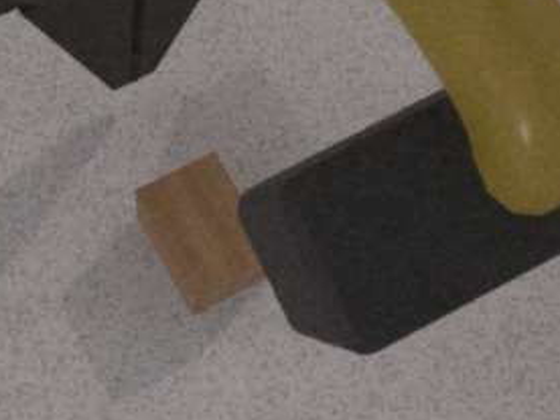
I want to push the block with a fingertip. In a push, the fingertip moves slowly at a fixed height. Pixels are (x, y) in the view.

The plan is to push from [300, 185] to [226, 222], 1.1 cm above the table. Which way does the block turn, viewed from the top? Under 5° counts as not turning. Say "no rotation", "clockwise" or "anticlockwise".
no rotation
